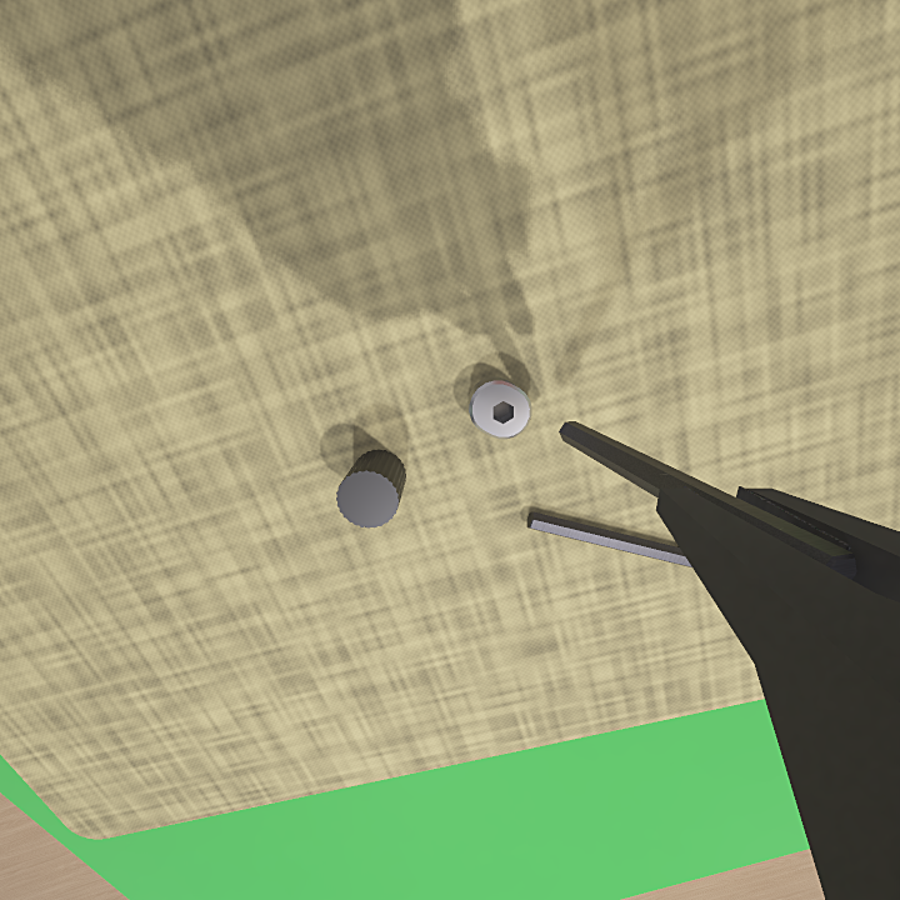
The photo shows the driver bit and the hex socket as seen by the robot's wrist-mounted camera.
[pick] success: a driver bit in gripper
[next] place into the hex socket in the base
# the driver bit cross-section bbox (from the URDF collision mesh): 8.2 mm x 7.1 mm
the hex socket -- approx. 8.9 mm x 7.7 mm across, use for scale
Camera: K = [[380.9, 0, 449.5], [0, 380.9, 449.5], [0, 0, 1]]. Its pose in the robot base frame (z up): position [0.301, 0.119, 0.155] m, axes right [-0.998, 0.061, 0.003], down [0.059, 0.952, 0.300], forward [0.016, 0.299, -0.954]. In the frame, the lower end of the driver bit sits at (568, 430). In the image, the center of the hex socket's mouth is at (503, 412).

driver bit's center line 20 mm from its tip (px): (600, 447)
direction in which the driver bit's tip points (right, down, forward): [-0.21, -0.31, 0.93]
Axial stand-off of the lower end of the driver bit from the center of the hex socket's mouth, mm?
Hard to tell from nearly end-on: about 0 to 15 mm. A look from the side would help.
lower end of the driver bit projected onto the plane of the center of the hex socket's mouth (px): (561, 425)
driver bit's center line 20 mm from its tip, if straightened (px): (587, 446)
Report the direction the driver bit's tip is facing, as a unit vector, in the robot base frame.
[0.20, -0.03, -0.98]
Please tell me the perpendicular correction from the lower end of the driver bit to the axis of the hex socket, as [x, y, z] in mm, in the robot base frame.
[22.2, -6.2, 0.0]
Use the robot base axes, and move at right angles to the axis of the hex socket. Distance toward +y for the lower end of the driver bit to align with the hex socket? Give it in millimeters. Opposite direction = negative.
-6.2
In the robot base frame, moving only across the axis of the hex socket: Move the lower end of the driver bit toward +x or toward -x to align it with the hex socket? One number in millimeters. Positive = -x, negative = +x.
-22.2
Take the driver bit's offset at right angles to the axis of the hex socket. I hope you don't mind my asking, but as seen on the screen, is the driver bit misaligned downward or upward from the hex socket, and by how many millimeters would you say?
Downward, 4.9 mm
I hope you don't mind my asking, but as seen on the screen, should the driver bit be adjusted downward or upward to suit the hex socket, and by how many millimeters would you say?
Upward, 4.9 mm
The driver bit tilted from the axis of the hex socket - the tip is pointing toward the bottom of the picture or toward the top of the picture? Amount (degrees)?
1° up
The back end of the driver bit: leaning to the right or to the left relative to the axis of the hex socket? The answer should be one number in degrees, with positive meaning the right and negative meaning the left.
+12
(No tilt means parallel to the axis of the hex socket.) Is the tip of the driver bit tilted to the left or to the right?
The tip is tilted to the left.
